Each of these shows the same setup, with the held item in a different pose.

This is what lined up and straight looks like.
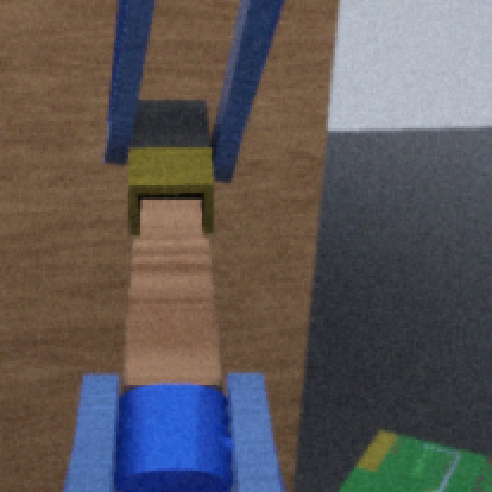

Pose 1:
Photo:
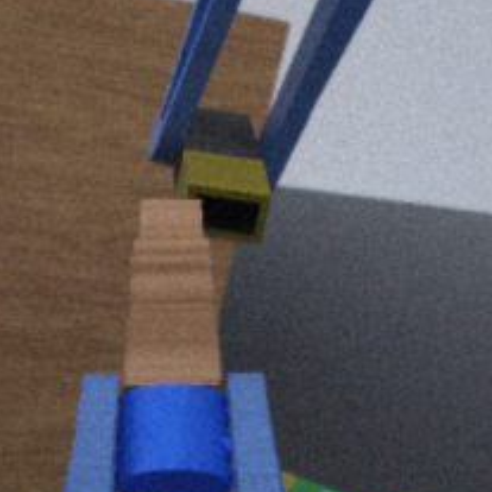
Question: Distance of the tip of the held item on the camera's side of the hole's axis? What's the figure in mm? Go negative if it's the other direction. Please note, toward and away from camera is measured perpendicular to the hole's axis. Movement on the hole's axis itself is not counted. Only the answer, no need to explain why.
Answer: 2.8

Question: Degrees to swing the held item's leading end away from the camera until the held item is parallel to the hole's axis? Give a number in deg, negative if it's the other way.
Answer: 1

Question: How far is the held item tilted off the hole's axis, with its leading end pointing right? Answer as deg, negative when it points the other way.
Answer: 2
